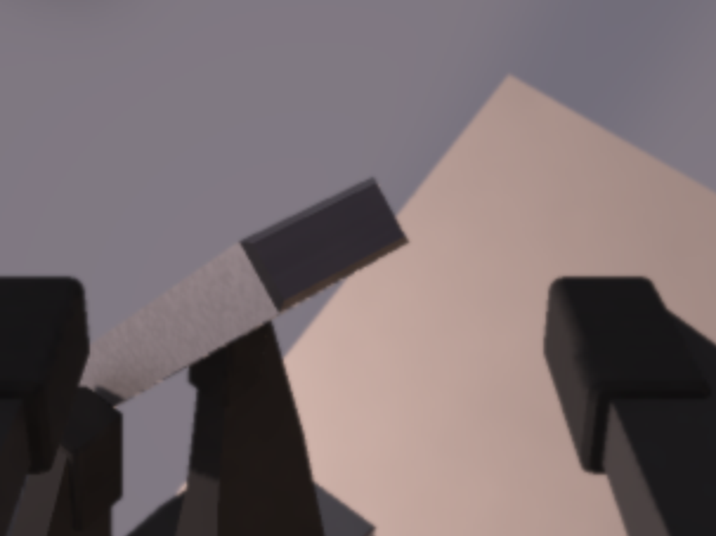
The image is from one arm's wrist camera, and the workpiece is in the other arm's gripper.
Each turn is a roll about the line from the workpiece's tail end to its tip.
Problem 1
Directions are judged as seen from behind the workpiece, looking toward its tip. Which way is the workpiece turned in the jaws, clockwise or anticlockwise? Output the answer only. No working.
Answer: Anticlockwise
